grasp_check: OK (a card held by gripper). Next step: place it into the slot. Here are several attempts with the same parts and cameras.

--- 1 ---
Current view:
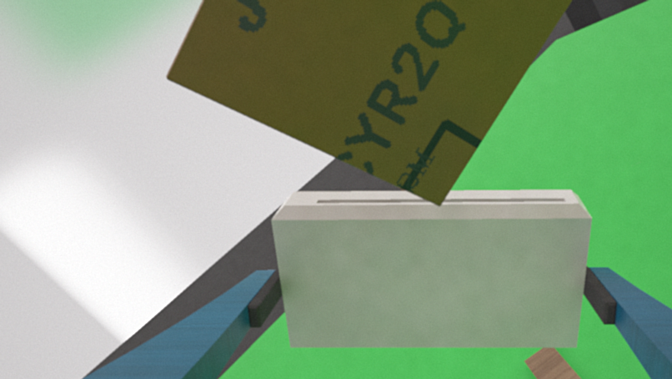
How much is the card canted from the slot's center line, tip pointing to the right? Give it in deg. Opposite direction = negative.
-34
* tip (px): (327, 154)
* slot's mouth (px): (440, 200)
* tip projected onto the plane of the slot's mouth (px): (337, 251)

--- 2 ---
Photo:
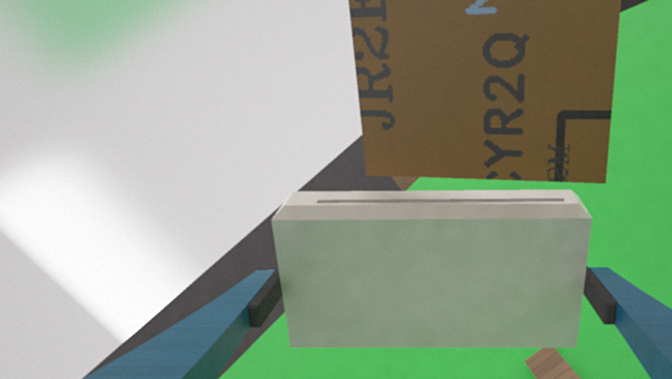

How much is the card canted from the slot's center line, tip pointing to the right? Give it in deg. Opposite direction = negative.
2
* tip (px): (479, 179)
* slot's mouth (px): (440, 200)
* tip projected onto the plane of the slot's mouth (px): (479, 195)

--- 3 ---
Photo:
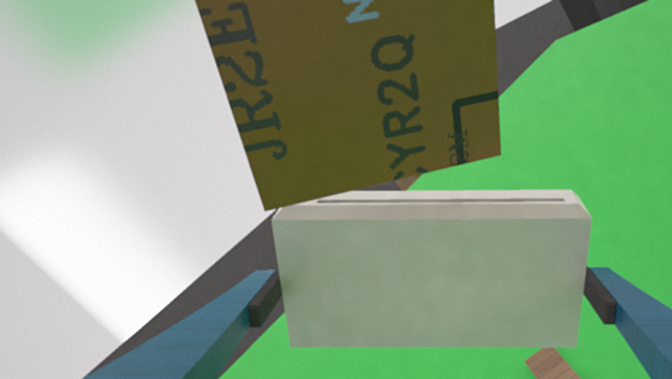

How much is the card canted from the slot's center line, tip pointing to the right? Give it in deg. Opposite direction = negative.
6
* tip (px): (386, 182)
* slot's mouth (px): (440, 200)
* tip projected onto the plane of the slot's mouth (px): (387, 199)
